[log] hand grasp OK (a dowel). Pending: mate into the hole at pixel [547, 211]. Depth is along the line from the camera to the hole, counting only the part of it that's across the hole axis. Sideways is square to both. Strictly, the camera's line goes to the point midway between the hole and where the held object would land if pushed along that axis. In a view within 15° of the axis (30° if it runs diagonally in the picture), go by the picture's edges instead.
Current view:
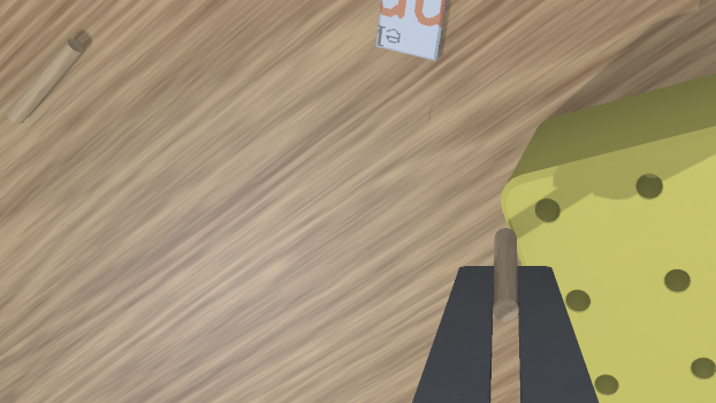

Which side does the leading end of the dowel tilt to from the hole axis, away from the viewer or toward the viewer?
Away

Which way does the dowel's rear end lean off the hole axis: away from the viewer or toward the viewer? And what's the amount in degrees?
Toward, 6 degrees

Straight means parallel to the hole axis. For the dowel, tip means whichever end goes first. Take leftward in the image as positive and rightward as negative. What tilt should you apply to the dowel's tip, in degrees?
-10°

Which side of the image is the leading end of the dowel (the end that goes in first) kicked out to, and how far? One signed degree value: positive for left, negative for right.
10°

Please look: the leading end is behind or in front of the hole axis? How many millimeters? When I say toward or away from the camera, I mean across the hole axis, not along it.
Behind, 8.7 mm

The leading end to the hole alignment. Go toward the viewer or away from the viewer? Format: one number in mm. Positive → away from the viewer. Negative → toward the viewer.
-8.7

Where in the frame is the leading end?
(505, 238)

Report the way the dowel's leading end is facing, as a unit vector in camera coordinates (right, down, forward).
[0.00, -0.36, 0.93]

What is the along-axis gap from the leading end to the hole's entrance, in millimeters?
2.1 mm

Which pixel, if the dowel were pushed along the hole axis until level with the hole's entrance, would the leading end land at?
(507, 234)

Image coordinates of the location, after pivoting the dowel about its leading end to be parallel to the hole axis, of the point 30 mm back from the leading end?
(472, 308)
